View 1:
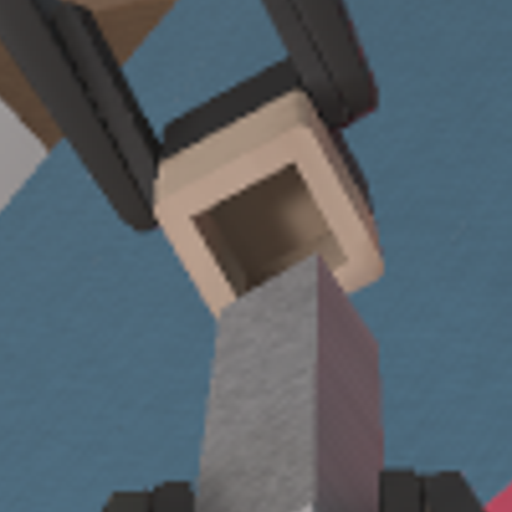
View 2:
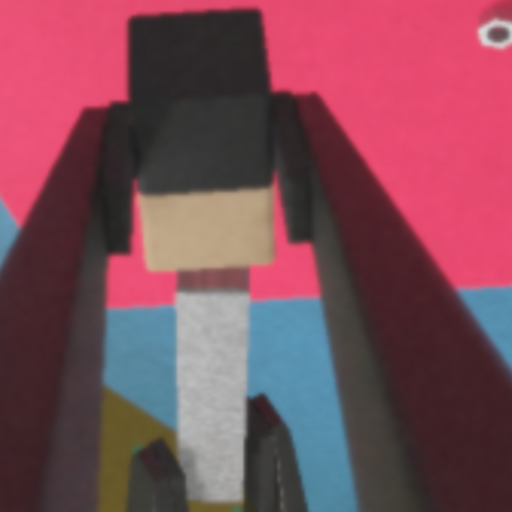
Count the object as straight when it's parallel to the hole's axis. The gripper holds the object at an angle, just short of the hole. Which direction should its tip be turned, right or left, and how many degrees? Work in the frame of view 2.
Left, 2.7 degrees
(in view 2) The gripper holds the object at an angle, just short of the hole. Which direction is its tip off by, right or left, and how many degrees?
Right, 2.7 degrees
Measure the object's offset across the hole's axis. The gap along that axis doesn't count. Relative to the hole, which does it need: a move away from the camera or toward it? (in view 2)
toward
